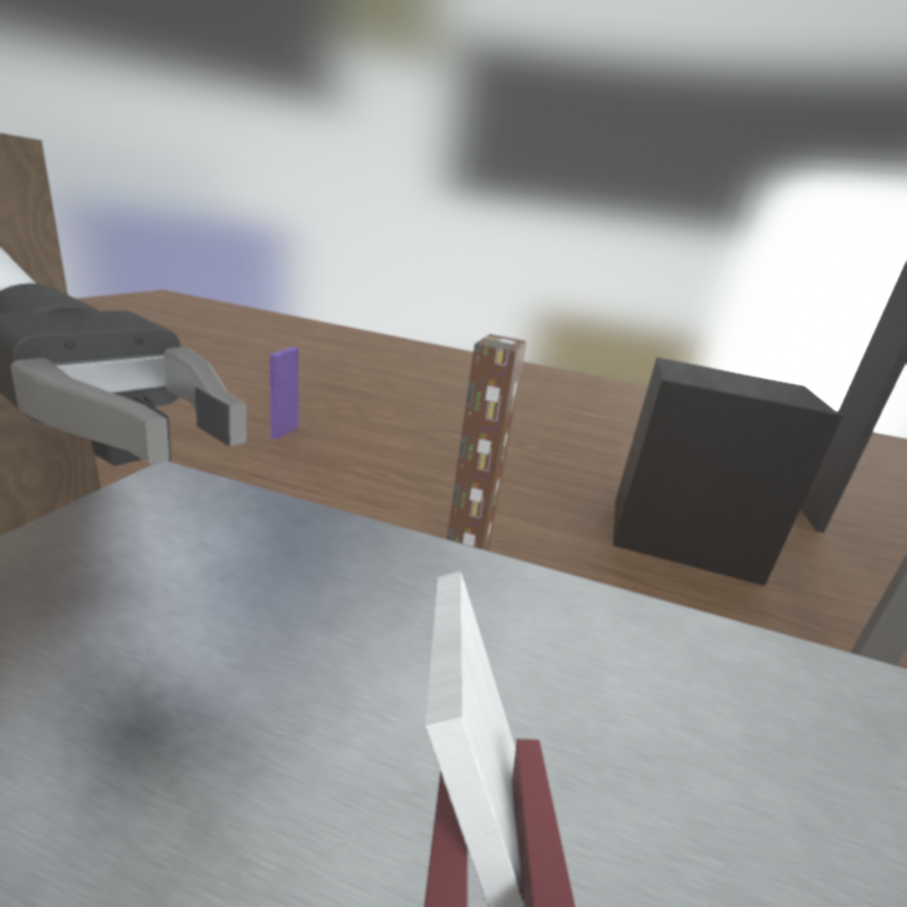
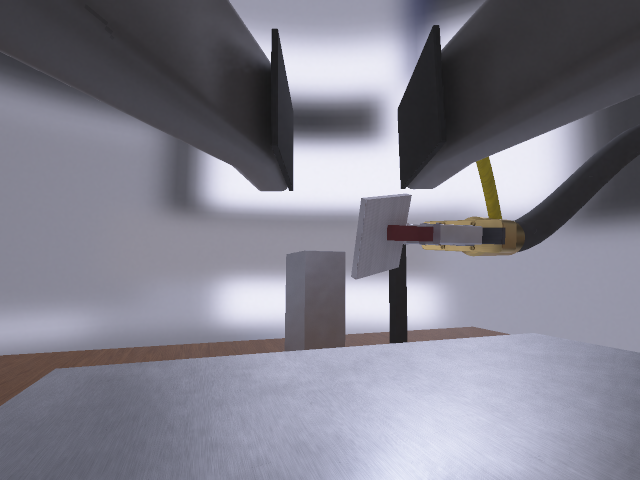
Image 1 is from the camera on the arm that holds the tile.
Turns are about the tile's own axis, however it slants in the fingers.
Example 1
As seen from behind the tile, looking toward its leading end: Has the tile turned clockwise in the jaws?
No
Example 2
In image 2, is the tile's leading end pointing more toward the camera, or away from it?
Toward
